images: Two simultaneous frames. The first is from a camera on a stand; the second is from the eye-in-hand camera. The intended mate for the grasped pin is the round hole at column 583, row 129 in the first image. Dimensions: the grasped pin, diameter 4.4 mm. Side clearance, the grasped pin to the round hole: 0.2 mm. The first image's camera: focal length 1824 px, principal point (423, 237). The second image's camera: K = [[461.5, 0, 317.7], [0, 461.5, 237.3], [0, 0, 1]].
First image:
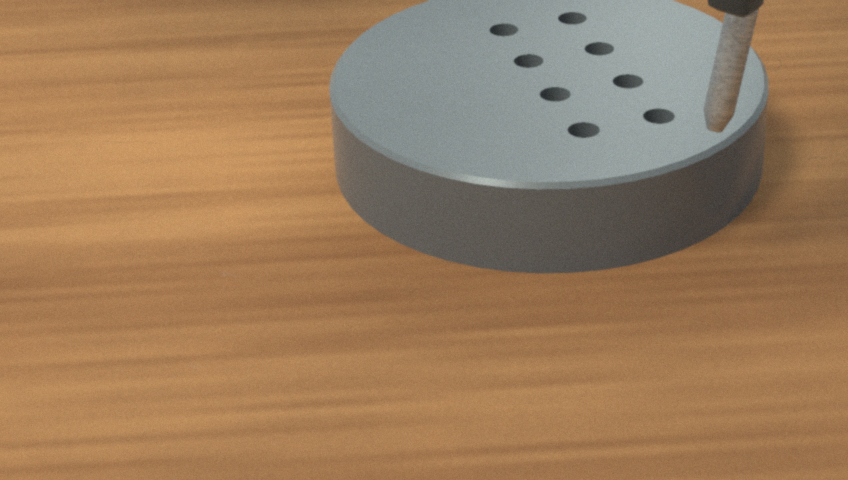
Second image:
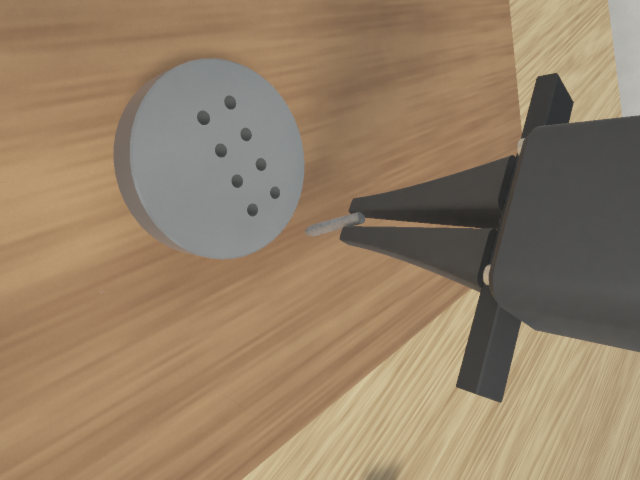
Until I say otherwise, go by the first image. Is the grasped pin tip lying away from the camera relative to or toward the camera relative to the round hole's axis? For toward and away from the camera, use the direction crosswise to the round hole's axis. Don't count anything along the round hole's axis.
toward

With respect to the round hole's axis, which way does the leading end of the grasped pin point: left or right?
left

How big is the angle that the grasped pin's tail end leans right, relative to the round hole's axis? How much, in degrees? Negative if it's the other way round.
+10

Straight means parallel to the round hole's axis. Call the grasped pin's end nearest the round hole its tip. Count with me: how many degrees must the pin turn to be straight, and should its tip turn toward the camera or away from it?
13 degrees, away from the camera.

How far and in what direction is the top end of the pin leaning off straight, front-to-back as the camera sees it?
13° away from the camera

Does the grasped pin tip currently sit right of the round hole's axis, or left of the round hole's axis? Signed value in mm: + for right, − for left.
+19.2

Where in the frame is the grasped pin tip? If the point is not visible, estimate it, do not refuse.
(714, 129)

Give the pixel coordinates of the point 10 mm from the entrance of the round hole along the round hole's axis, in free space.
(584, 71)

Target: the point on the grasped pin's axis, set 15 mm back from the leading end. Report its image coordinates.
(737, 29)

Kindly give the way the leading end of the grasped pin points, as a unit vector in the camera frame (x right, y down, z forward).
[-0.16, 0.92, 0.35]

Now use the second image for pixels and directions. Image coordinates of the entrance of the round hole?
(252, 209)

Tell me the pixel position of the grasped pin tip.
(306, 232)

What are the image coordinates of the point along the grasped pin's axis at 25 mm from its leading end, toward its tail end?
(357, 218)

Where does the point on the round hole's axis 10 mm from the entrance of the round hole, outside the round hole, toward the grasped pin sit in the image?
(268, 210)

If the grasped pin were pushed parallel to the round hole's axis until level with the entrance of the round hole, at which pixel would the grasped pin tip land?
(295, 231)

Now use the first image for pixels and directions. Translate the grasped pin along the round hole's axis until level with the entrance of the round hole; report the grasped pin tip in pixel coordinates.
(712, 172)
